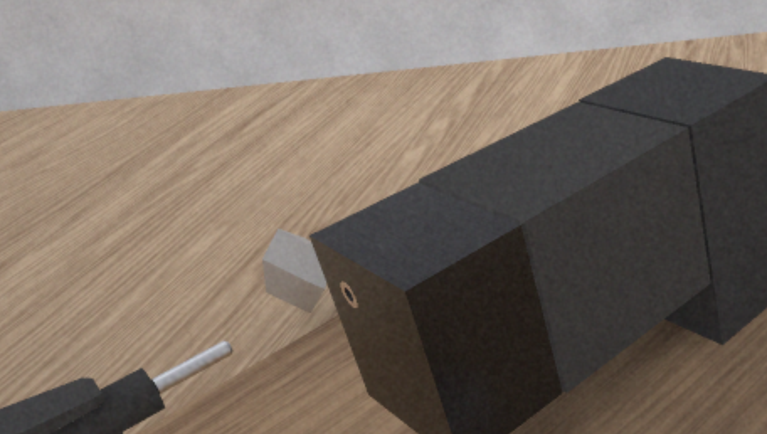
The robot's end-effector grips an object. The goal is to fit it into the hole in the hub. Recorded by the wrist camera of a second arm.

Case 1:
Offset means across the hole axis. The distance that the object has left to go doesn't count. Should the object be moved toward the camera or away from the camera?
toward the camera
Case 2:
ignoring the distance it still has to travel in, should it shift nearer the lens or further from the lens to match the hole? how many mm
nearer the lens, 6.5 mm
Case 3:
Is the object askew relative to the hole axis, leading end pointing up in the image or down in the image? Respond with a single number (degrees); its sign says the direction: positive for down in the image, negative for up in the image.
0
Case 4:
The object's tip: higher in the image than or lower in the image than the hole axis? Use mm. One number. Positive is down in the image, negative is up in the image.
-3.0
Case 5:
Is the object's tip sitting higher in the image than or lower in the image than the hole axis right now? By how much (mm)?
3.0 mm higher
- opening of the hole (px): (349, 294)
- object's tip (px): (230, 346)
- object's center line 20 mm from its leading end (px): (144, 393)
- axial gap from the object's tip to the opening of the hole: 28.7 mm
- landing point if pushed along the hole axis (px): (337, 288)
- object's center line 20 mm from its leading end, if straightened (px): (144, 393)
